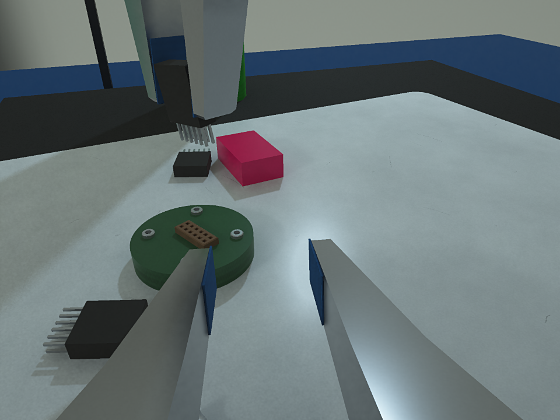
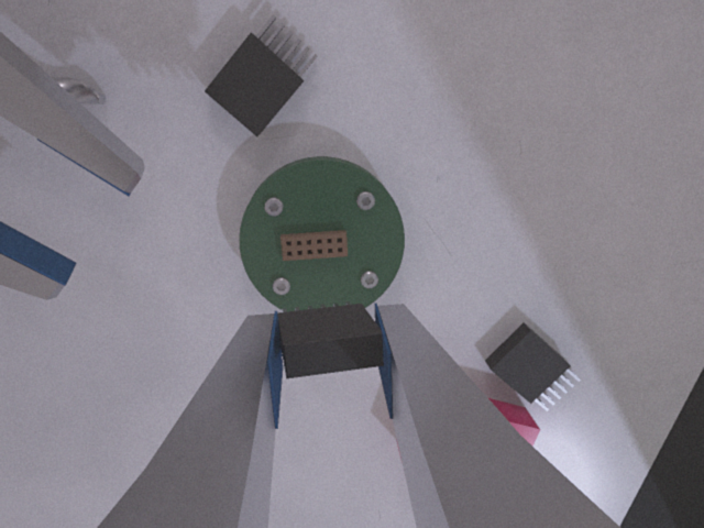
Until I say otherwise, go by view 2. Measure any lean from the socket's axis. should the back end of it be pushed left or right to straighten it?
left
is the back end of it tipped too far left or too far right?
right
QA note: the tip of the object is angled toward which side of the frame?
Left
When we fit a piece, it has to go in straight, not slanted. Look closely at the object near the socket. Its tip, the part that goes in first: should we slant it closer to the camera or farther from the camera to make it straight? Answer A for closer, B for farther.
A
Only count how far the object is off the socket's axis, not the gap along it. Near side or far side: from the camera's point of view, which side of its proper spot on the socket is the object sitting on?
Far side
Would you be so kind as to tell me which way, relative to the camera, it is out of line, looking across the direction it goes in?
Away from the camera
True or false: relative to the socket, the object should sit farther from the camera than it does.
False
